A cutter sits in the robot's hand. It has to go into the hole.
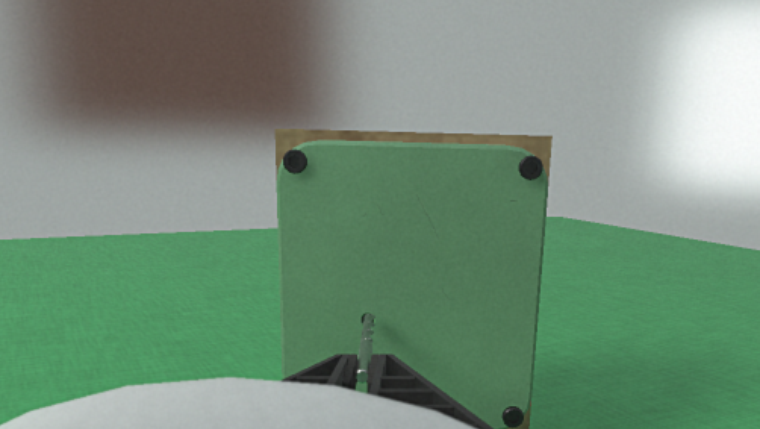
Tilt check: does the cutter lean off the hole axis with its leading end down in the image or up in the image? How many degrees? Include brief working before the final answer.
Leading end at (369, 316)
50 mm back along its center line: (362, 374)
If it were straight, that would be at (356, 373)
The difference has a component of 0.7 px down in the image
At about 4.4 px/mm, that's 0.7 / 4.4 = 0.2 mm
Its rear end leans asin(0.2 / 50) = 0° that way
Final answer: 0°
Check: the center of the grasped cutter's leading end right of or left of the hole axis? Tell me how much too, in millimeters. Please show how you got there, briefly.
Leading end at (369, 316), hole at (367, 320)
Gap along the axis ≈ 2.9 mm
Pushed straight in, it lands at (370, 314)
Its miss has a component of 2.9 px right
Scale that way ≈ 3.49 px/mm
Offset = 2.9 / 3.49 = 0.8 mm
Final answer: 0.8 mm right
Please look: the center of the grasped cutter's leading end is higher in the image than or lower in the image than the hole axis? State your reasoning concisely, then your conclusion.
Leading end at (369, 316), hole at (367, 320)
Gap along the axis ≈ 2.9 mm
Pushed straight in, it lands at (370, 314)
Its miss has a component of 6.0 px up in the image
Scale that way ≈ 3.39 px/mm
Offset = 6.0 / 3.39 = 1.8 mm
Final answer: higher
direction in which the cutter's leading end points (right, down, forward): [-0.03, -0.30, 0.95]
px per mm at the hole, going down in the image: 3.4
